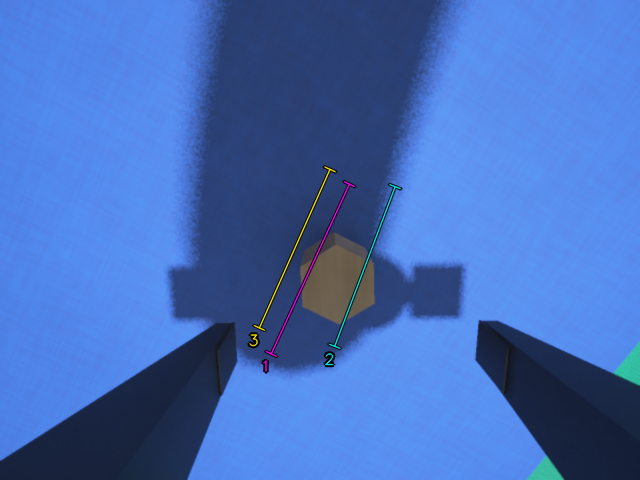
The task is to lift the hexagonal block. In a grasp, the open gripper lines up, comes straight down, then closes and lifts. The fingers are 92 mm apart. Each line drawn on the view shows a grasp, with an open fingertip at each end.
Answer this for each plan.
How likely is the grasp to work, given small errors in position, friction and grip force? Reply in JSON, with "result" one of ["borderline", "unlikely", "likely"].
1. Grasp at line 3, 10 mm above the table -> {"result": "unlikely"}
